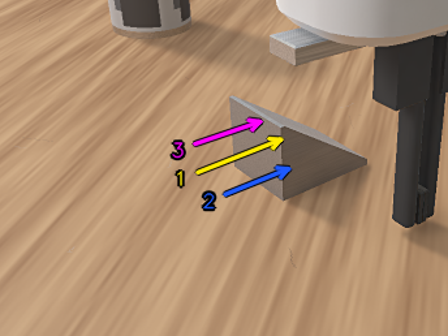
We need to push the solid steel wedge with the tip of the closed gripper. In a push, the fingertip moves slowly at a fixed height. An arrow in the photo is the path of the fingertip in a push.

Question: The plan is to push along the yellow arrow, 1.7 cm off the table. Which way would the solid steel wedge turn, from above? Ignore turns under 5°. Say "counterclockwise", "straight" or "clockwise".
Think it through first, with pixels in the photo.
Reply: The push goes from (197, 172) to (280, 139).
In the photo, it goes mostly right.
The center of mass is at (288, 146). Projected to the push's height, it's at (288, 137).
The push's line passes through the center of mass.
Pushing right, through the center of mass, slides it with almost no turn.
Answer: straight
